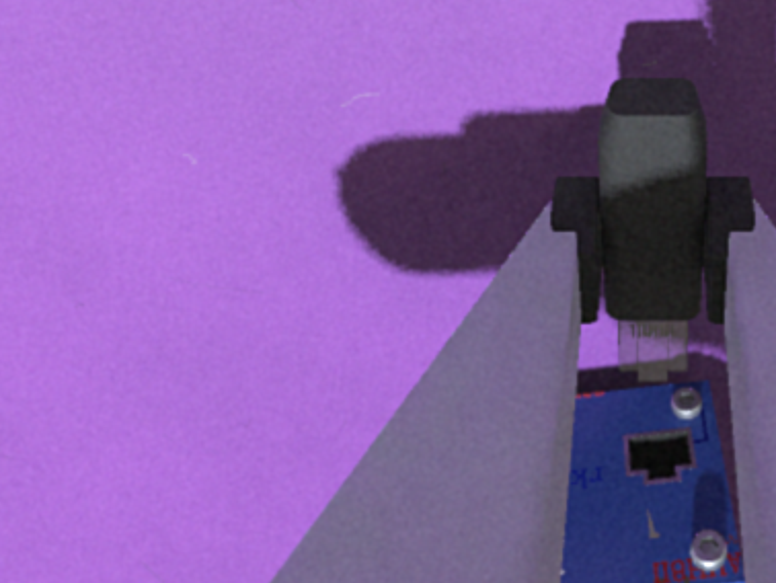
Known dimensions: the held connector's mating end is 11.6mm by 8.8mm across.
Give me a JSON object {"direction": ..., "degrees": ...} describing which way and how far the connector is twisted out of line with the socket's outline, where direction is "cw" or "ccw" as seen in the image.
{"direction": "cw", "degrees": 6}
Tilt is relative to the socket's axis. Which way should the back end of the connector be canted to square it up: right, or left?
It should be canted left.
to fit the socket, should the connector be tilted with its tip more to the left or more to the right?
right
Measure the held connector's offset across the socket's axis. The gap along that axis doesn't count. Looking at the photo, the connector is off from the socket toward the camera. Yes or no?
Yes
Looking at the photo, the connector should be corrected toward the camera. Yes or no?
No
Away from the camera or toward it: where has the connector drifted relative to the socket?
Toward it
